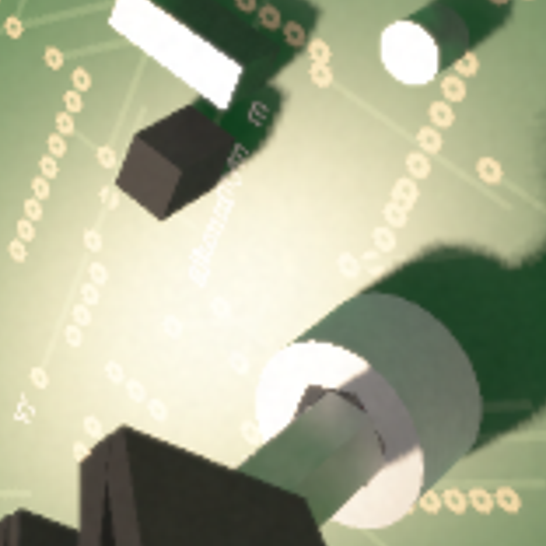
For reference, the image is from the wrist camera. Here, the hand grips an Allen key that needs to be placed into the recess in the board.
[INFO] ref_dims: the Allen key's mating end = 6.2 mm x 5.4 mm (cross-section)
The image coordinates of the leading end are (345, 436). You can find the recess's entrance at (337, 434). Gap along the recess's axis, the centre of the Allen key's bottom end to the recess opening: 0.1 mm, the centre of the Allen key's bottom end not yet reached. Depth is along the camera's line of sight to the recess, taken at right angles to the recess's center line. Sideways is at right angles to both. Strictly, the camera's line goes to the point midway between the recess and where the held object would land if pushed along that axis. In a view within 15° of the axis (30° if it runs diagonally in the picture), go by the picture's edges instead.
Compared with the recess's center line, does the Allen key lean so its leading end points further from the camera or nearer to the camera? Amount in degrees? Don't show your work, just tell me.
0 deg

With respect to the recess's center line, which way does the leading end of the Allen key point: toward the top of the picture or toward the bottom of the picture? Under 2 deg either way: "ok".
ok

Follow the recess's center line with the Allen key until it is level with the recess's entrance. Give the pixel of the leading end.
(346, 435)

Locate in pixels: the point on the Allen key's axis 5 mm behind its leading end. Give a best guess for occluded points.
(306, 471)

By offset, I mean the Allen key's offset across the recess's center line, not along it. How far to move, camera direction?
0.6 mm away from the camera.

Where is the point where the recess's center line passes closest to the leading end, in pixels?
(335, 435)

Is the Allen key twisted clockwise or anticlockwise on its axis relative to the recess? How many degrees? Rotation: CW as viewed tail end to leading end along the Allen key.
21 deg clockwise
